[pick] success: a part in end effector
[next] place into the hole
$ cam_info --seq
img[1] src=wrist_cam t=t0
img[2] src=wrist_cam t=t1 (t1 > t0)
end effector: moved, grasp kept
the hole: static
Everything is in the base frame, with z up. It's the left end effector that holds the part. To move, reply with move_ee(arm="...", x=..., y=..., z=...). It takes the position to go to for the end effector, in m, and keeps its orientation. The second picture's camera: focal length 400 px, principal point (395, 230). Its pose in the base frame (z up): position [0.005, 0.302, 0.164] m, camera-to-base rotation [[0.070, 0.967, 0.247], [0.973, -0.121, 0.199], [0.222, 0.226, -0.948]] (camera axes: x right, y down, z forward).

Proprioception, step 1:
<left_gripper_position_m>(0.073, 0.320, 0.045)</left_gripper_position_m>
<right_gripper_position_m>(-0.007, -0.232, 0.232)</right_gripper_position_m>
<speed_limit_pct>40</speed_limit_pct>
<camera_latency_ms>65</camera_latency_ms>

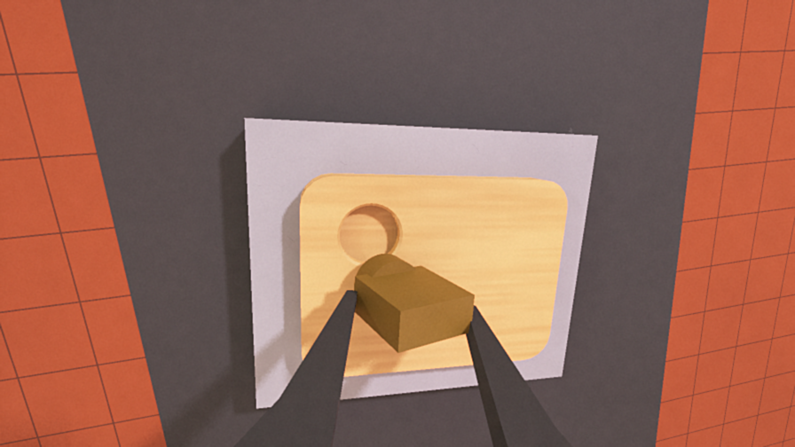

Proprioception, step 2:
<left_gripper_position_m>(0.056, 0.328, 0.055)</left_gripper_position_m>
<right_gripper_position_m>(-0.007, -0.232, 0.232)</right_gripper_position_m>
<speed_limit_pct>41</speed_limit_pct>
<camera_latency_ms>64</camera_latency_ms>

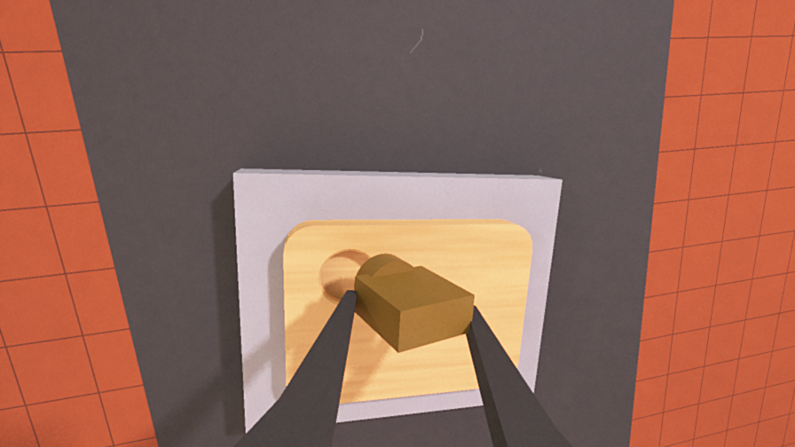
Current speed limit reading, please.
41%
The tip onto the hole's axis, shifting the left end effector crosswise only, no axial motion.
move_ee(arm="left", x=0.058, y=0.319, z=0.055)
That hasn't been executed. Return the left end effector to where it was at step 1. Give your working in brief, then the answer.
Now at (0.056, 0.328, 0.055)
Move by (0.017, -0.008, -0.010)
x: 0.056 + 0.017 = 0.073
y: 0.328 - 0.008 = 0.320
z: 0.055 - 0.010 = 0.045
So: move_ee(arm="left", x=0.073, y=0.320, z=0.045)
